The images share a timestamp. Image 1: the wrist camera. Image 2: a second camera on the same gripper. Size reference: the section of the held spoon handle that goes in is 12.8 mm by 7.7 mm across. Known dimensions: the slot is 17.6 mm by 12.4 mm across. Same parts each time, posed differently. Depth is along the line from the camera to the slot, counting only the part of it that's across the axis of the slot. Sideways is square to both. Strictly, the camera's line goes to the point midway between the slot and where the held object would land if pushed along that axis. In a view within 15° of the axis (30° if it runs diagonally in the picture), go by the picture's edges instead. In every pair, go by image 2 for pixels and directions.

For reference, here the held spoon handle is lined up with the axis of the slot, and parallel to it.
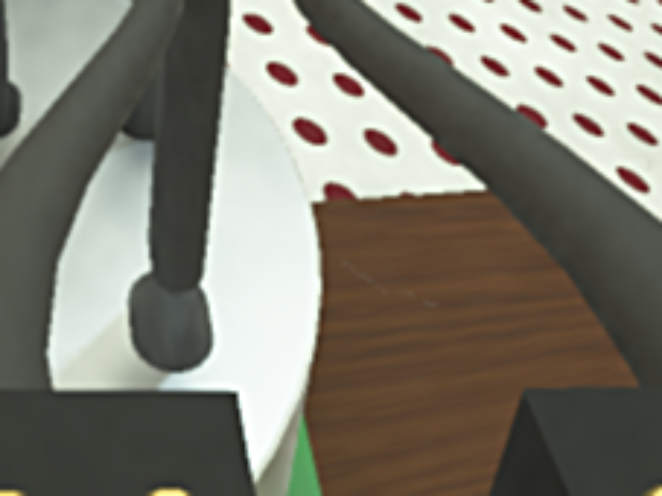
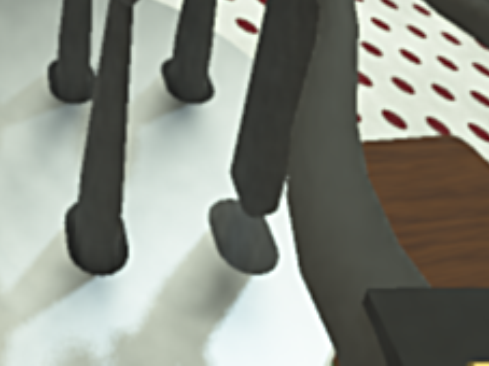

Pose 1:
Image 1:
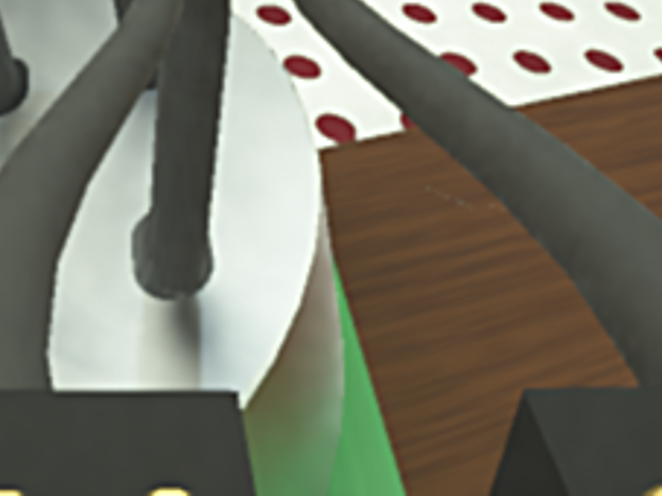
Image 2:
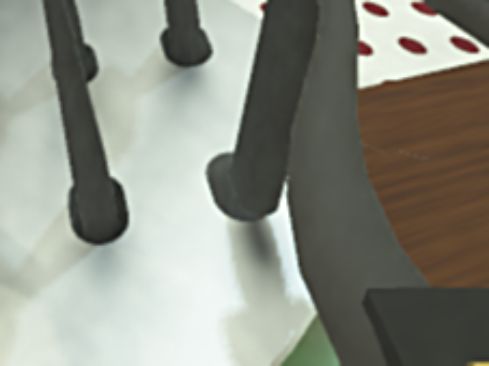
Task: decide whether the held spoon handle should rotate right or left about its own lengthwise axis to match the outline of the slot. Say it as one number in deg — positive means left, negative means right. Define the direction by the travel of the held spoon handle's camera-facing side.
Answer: 0

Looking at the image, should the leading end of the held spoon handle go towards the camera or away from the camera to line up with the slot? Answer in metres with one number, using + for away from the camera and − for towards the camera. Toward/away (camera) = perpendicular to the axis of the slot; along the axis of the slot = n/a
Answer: 0.0070

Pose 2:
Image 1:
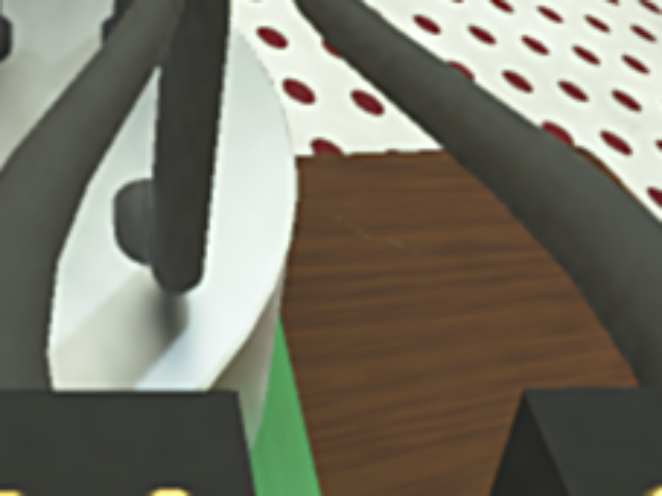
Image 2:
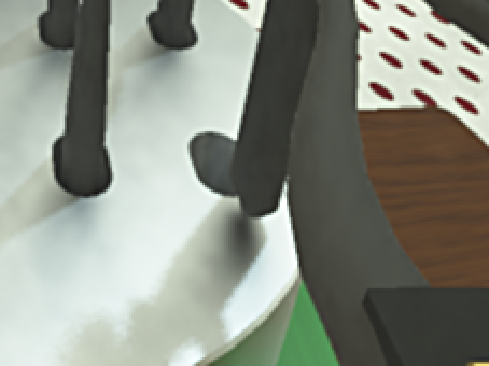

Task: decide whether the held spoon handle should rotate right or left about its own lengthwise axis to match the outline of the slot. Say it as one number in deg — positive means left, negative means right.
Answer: 0

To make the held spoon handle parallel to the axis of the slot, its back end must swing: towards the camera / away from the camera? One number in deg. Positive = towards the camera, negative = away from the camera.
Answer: 0

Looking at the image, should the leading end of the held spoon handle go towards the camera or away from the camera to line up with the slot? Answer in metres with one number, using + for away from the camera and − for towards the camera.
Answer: 0.0101

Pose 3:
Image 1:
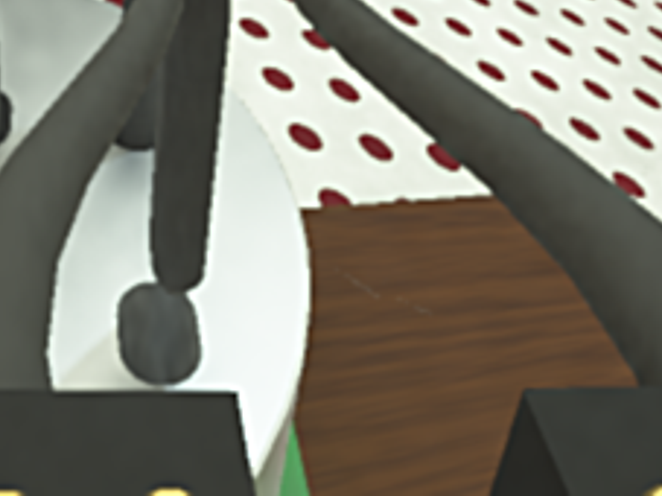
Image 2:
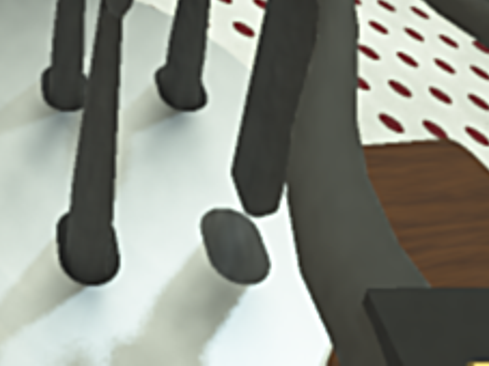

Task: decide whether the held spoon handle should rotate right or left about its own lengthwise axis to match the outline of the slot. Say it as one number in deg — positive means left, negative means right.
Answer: 0

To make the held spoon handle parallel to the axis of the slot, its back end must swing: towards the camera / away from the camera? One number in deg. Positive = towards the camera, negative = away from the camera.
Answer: 0

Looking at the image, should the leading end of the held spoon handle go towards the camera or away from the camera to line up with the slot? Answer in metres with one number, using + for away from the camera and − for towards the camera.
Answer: -0.0017

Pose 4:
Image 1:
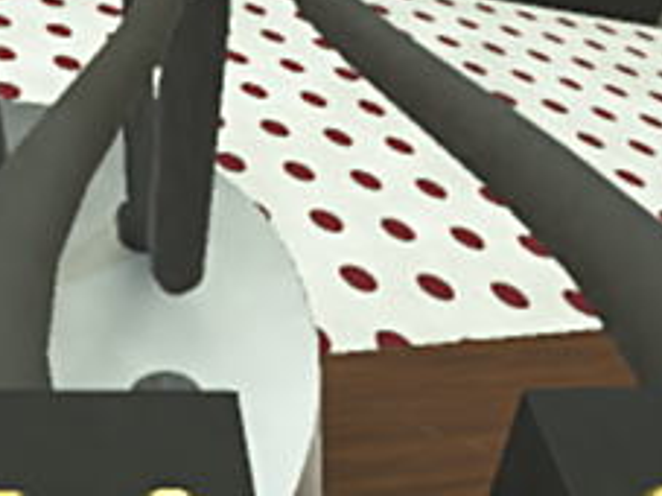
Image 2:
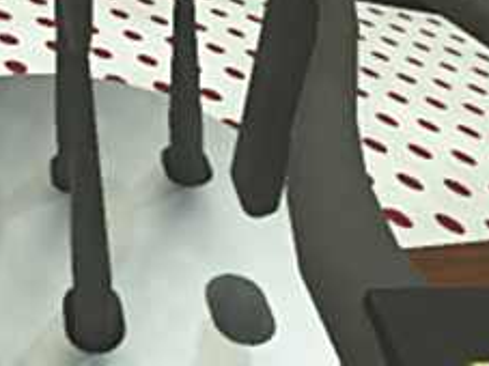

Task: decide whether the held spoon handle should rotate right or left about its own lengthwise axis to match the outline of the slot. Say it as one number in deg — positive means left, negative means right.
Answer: 1

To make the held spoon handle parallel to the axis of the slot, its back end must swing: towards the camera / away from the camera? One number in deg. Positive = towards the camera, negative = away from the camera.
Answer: -9

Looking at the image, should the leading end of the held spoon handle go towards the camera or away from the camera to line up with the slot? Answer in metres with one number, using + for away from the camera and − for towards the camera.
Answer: -0.0016
